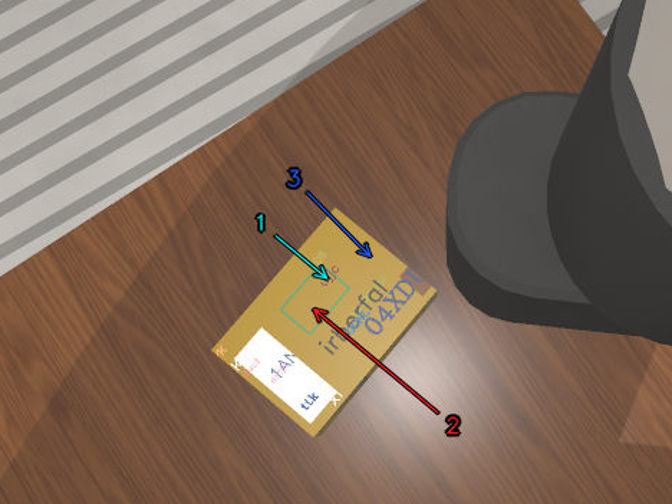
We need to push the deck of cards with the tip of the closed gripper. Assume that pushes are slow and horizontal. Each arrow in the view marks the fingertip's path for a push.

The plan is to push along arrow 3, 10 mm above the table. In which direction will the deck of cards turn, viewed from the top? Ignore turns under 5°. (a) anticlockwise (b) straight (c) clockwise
c
